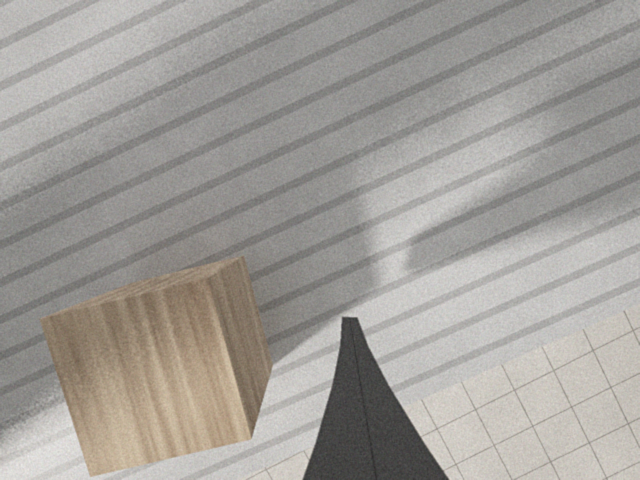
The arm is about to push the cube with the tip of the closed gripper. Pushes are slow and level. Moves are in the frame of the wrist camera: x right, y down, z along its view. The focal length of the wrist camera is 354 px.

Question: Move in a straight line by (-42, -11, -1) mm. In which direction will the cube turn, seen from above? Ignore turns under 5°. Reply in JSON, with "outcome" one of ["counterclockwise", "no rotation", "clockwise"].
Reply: {"outcome": "counterclockwise"}
